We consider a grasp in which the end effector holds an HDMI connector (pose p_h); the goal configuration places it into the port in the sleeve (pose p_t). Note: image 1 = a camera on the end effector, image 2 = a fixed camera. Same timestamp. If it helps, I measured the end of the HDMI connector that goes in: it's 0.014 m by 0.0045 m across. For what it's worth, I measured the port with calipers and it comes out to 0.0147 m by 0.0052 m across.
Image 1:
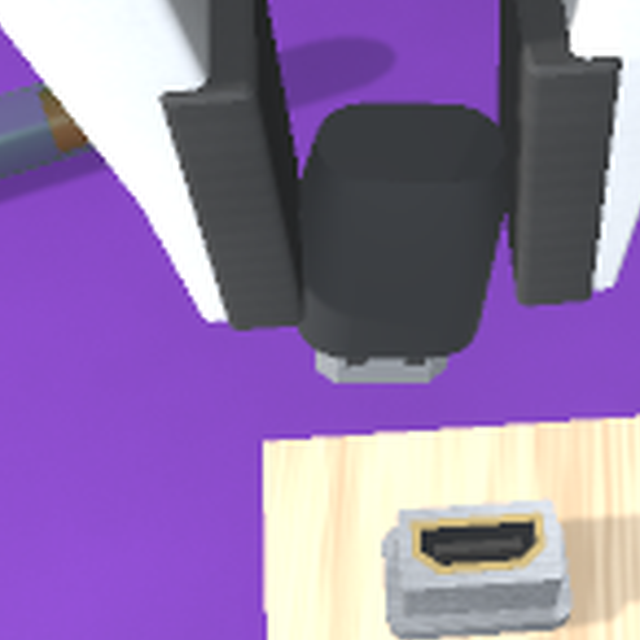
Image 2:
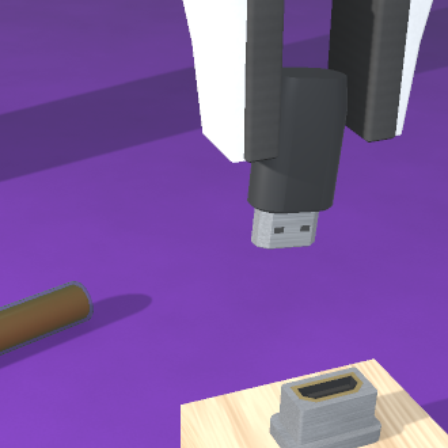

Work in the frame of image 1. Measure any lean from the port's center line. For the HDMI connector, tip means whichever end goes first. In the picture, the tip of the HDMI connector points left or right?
left
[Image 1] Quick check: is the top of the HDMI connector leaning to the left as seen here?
No.
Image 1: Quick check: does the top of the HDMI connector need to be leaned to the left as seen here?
Yes.
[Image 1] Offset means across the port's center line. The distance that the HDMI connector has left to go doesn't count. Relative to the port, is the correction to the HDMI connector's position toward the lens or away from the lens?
Toward the lens
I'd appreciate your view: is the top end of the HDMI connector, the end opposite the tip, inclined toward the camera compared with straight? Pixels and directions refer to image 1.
No
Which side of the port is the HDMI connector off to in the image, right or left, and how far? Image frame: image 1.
Left, 12 mm
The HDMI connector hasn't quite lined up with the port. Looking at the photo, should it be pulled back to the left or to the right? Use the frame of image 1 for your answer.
It should be pulled back to the right.
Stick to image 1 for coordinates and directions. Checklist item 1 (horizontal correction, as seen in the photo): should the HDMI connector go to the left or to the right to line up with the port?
Right
